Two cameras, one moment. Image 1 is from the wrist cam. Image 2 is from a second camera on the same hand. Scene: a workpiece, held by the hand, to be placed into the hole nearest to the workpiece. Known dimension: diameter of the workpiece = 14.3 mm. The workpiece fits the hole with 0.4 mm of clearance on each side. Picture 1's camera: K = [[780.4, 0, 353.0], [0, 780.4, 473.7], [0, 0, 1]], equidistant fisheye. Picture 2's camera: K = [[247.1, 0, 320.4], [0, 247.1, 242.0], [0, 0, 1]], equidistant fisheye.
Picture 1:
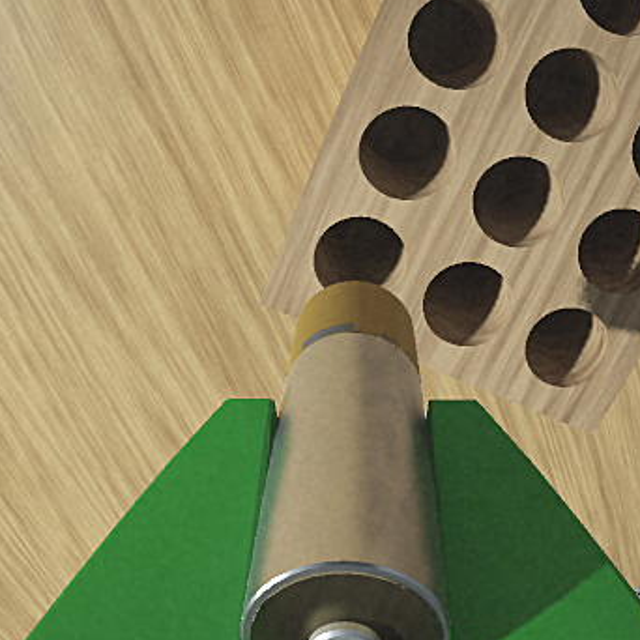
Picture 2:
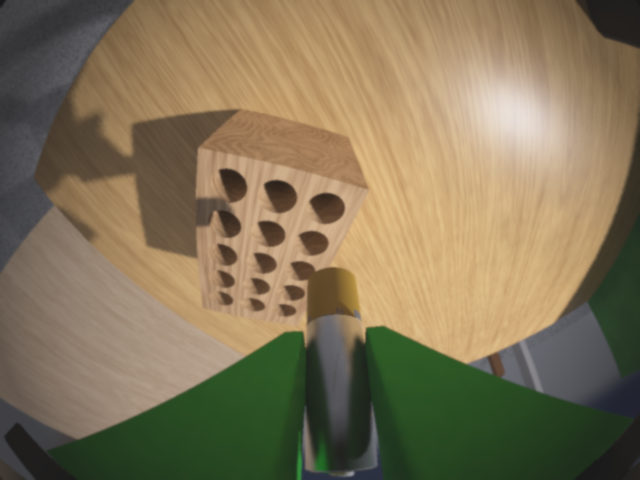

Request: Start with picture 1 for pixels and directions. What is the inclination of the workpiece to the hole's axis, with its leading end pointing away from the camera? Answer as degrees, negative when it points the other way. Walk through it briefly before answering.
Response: If it were straight, the workpiece would be seen about 23° from end-on
It's seen about 24° from end-on
Its back end leans 24 - 23 = 1° further from the camera, so its leading end points nearer to the camera
Final answer: -1

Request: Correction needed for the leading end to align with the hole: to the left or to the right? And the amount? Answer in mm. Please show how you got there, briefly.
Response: Leading end at (354, 335), hole at (360, 261)
Gap along the axis ≈ 34.5 mm
Pushed straight in, it lands at (360, 251)
Its miss has a component of 0.6 px to the left
Scale that way ≈ 6.22 px/mm
Offset = 0.6 / 6.22 = 0.1 mm
Final answer: 0.1 mm right

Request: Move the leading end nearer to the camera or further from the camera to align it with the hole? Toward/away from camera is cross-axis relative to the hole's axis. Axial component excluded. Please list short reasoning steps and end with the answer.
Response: Picture 1: leading end at (354, 335), hole at (360, 261)
Picture 2: leading end at (331, 282), hole at (325, 209)
Let g be the gap along the axis, d the offset away from picture 1's camera, and s the offset to the right in picture 1
s ≈ -0.1 mm
In picture 1 it looks 8.9 mm out along the axis: 0.3 g + 0.95 d = 8.9
In picture 2 it looks 21.2 mm out along the axis: 0.58 g - 0.81 d - 0.06 s = 21.2
Solving: g = 34.4 mm, d = -1.5 mm
Final answer: Further

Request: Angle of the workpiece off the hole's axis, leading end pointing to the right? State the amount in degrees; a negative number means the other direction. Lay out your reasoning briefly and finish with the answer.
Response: Leading end at (354, 335)
30 mm back along its center line: (350, 476)
If it were straight, that would be at (346, 471)
The difference has a component of 4.6 px to the right
At about 11.47 px/mm, that's 4.6 / 11.47 = 0.4 mm
Its back end leans asin(0.4 / 30) = 1° that way, so its leading end points to the left
Final answer: -1
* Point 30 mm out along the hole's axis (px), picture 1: (355, 333)
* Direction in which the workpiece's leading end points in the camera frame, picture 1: [0.01, -0.56, 0.83]
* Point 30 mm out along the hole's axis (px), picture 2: (330, 267)
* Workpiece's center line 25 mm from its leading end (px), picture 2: (336, 364)
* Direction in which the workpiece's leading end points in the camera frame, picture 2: [-0.02, -0.67, 0.74]
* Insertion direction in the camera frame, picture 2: [-0.03, -0.68, 0.73]
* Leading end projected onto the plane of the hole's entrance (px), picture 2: (326, 212)
